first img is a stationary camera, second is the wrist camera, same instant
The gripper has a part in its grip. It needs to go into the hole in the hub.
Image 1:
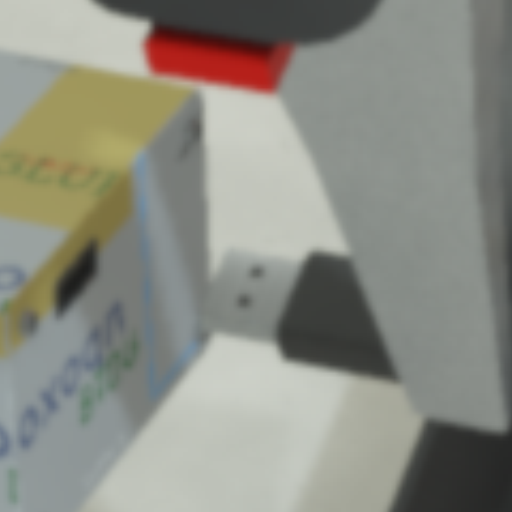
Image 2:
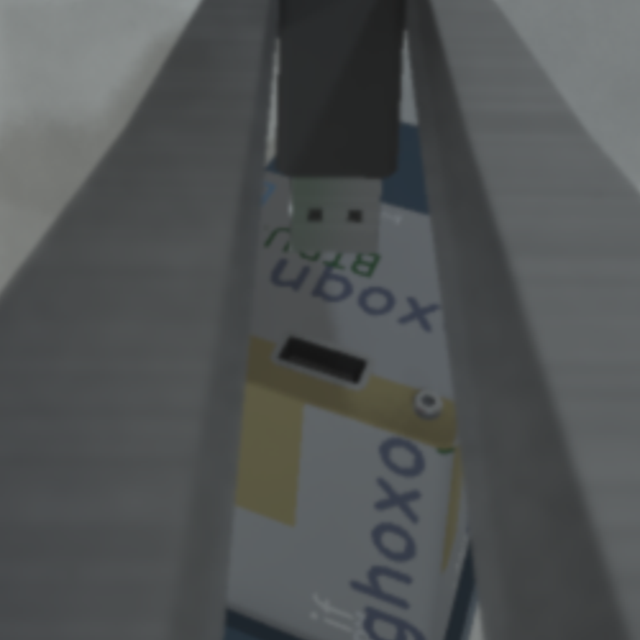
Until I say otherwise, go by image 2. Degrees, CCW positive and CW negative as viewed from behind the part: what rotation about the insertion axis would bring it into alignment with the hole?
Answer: -20°
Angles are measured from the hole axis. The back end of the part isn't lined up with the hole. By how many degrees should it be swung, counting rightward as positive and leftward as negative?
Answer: +2°
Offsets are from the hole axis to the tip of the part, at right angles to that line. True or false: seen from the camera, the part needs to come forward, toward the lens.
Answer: False
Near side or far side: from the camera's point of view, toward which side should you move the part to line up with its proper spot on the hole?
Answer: Far side
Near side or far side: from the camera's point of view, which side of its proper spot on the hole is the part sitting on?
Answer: Near side
